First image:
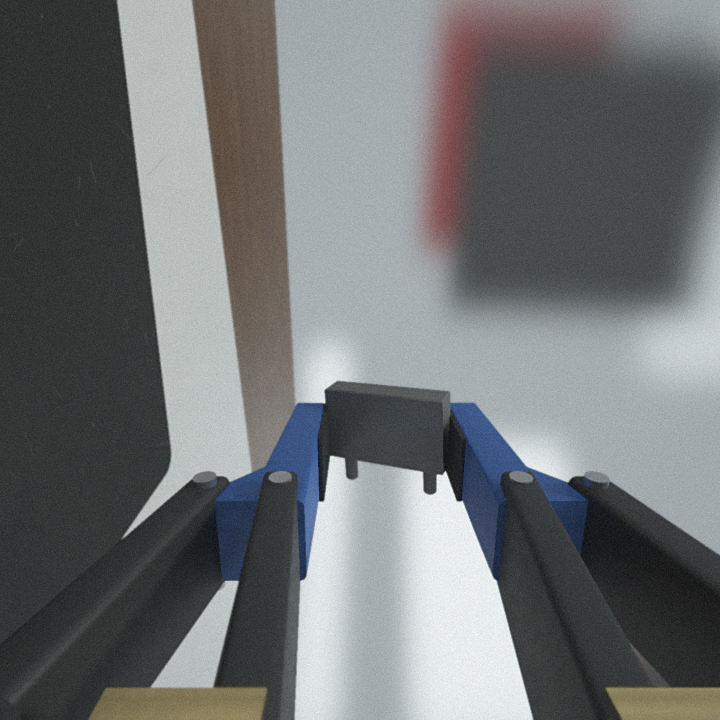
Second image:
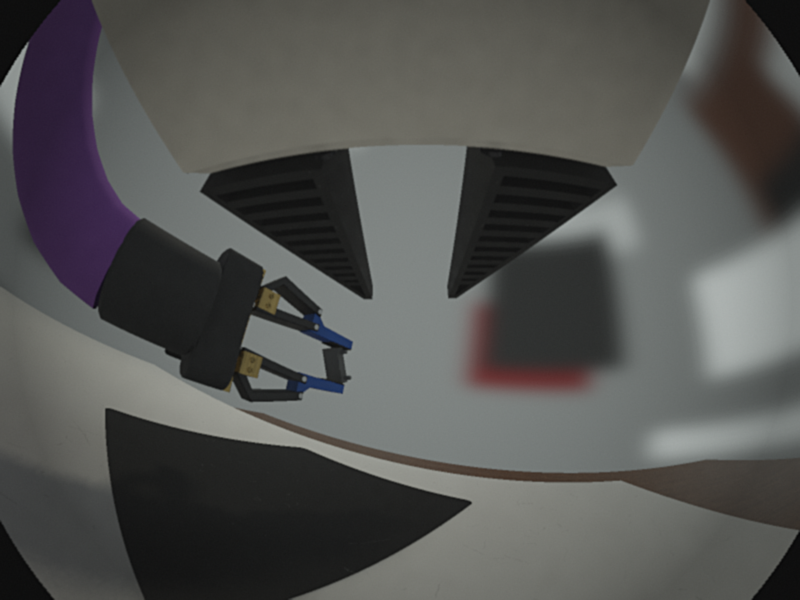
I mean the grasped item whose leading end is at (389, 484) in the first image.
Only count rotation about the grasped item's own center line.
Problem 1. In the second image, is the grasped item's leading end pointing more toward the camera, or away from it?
toward
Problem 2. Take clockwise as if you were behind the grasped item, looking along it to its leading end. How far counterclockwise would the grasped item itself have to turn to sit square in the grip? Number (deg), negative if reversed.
24.6
